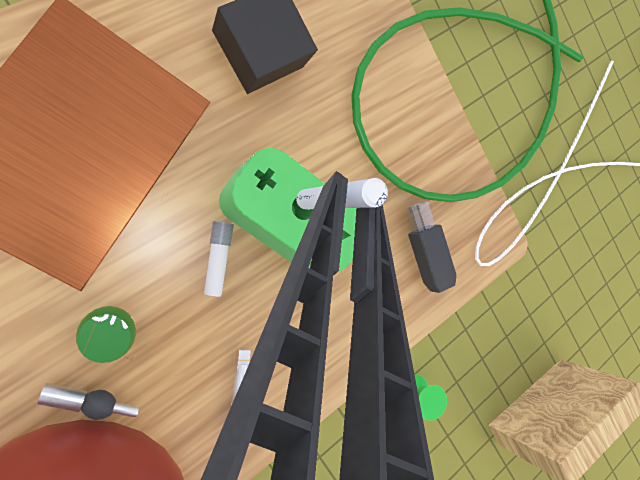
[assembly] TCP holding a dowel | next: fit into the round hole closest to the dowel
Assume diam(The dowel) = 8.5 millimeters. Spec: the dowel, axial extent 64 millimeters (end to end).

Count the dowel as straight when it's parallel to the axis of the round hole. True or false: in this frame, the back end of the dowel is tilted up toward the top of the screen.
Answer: False
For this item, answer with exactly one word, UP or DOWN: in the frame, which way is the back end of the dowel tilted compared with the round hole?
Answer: DOWN
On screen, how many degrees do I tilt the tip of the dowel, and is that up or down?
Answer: 3°, down
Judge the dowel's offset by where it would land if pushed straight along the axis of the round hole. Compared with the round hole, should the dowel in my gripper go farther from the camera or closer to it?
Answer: It should go farther from the camera.
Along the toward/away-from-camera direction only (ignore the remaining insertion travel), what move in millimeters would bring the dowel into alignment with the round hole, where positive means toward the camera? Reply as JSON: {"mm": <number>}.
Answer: {"mm": -1.8}
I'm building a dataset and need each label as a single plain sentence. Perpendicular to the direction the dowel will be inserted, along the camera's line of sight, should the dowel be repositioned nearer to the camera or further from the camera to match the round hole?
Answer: It should be repositioned further from the camera.
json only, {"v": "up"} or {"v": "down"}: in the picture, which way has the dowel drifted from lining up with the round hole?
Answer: {"v": "up"}
